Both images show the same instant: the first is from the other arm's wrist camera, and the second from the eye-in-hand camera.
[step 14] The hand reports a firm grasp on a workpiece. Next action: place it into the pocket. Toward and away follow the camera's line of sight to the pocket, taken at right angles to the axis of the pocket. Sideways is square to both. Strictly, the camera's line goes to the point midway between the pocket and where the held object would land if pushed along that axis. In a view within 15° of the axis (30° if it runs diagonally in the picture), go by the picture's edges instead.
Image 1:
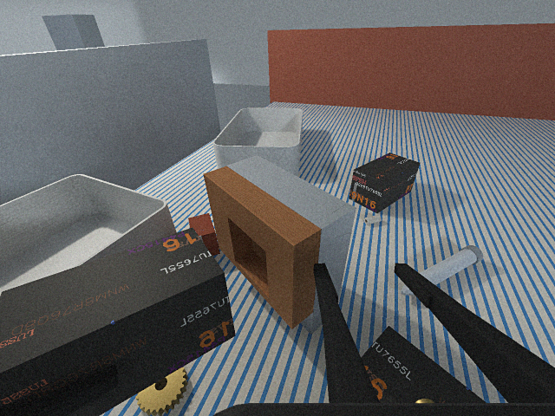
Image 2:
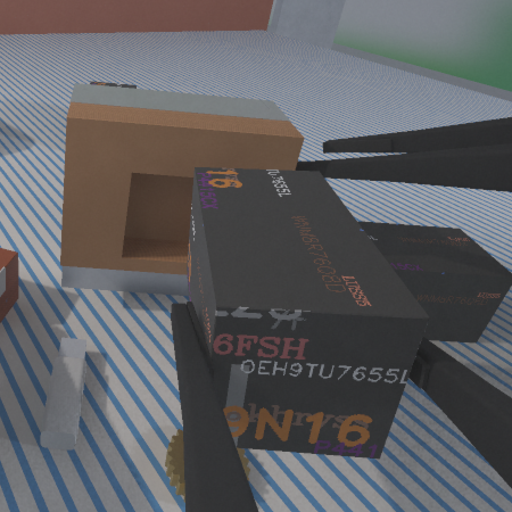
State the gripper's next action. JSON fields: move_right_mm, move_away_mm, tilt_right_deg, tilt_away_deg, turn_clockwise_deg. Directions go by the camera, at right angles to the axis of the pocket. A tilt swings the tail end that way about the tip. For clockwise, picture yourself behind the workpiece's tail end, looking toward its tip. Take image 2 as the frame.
{"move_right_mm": -30.6, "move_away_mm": 12.4, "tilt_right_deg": 3, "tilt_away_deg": 5, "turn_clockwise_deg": 5}
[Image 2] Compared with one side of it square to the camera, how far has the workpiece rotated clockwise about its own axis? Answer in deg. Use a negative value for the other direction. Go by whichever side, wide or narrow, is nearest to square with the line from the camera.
22.4
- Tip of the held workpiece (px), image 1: (213, 279)
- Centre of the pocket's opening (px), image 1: (247, 256)
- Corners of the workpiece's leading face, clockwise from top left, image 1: (192, 227), (224, 272), (235, 335), (206, 284)
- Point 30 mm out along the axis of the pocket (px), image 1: (212, 277)
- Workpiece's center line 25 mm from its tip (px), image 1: (169, 299)
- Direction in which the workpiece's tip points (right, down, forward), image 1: [0.83, -0.30, 0.47]
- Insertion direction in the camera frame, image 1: [0.78, -0.38, 0.50]
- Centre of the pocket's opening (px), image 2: (176, 221)
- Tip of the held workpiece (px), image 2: (248, 222)
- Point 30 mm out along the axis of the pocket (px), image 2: (183, 256)
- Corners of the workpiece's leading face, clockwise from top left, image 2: (194, 166), (319, 171), (298, 274), (186, 268)
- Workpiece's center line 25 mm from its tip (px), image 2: (259, 255)
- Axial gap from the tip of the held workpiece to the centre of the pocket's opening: 36.5 mm
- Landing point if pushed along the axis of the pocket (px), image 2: (230, 181)
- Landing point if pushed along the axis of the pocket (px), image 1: (263, 250)
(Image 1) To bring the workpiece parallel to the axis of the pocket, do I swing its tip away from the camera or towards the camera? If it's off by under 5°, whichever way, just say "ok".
ok
